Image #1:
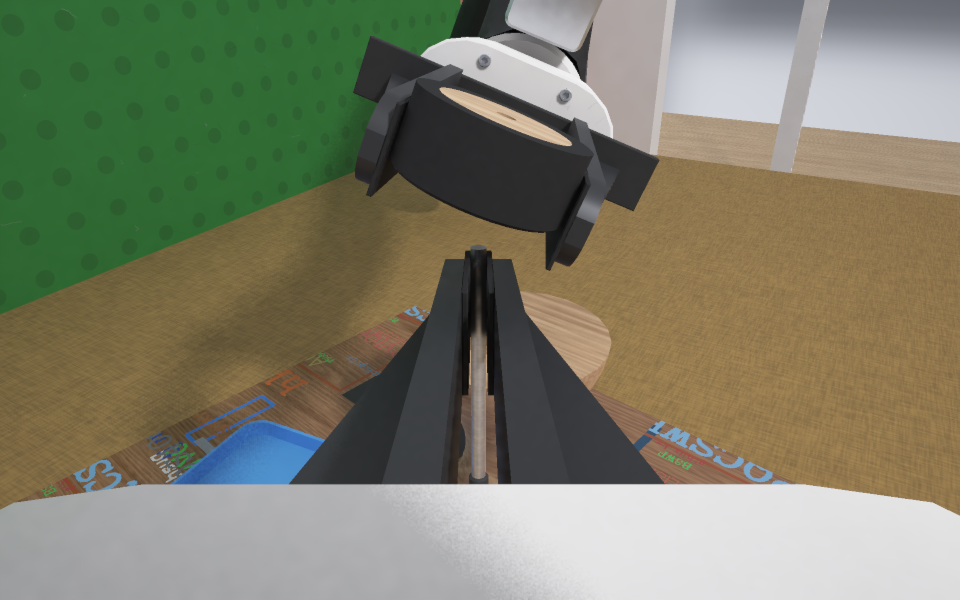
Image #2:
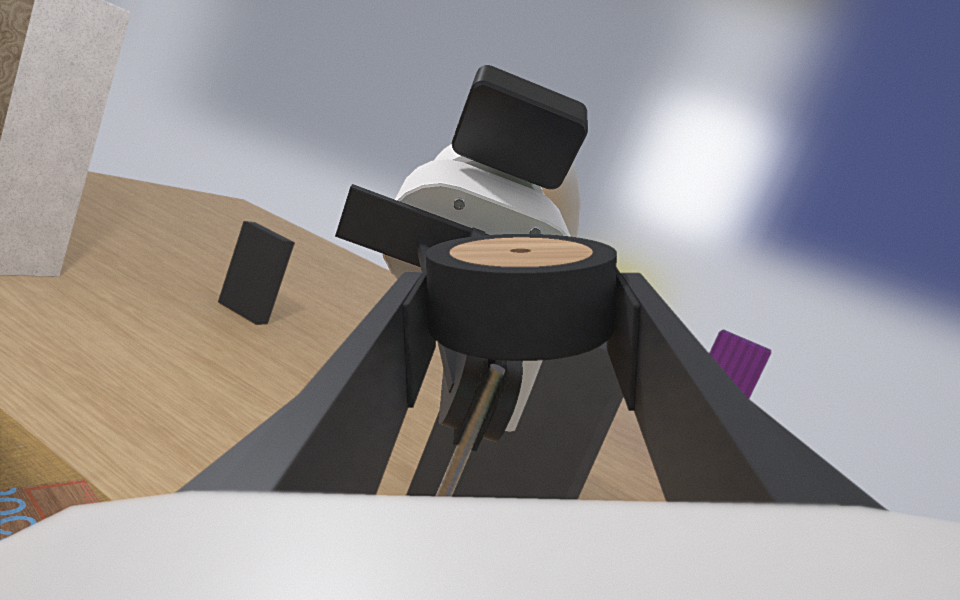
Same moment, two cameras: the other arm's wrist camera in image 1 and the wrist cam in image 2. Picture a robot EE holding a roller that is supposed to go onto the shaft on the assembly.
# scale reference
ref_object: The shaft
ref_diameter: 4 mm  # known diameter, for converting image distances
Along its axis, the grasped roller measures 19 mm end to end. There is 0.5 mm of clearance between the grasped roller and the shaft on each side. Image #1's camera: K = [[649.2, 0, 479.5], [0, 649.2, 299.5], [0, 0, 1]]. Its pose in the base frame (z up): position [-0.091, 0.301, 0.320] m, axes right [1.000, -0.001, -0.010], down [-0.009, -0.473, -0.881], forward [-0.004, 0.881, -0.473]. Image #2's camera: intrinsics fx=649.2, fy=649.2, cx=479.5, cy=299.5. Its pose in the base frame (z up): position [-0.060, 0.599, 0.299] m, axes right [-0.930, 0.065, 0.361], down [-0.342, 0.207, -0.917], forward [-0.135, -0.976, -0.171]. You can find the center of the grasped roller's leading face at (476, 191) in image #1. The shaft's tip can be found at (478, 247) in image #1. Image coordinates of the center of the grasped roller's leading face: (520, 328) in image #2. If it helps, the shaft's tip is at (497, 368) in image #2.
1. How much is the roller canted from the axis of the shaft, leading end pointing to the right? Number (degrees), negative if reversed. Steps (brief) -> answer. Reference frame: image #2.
Leading end at (520, 328)
10 mm back along its center line: (520, 288)
If it were straight, that would be at (536, 291)
The difference has a component of 15.8 px to the left
At about 4.29 px/mm, that's 15.8 / 4.29 = 3.7 mm
Its back end leans asin(3.7 / 10) = 22° that way, so its leading end points to the right
So: 22

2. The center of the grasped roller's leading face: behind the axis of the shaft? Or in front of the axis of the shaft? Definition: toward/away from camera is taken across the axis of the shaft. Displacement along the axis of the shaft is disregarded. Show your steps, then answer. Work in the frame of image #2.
Image #2: leading end at (520, 328), shaft at (497, 368)
Image #1: leading end at (476, 191), shaft at (478, 247)
Let g be the gap along the axis, d the offset away from image #2's camera, and s the offset to the right in image #2
s ≈ 1.3 mm
In image #2 it looks 10.7 mm out along the axis: 0.93 g + 0.36 d = 10.7
In image #1 it looks 13.3 mm out along the axis: 0.95 g - 0.29 d + 0.06 s = 13.3
Solving: g = 12.9 mm, d = -3.5 mm
So: in front

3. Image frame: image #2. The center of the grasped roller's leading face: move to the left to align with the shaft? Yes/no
yes
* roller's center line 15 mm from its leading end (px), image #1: (499, 132)
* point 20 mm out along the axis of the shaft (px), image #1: (478, 164)
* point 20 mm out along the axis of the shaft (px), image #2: (528, 296)
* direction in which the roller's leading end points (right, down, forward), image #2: [0.01, 0.96, 0.28]
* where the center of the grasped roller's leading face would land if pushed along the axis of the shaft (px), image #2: (500, 375)
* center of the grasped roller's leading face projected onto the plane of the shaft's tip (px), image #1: (476, 242)

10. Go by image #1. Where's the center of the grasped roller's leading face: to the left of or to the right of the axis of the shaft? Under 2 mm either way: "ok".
ok

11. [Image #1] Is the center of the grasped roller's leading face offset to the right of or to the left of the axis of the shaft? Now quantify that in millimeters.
left, 0.5 mm
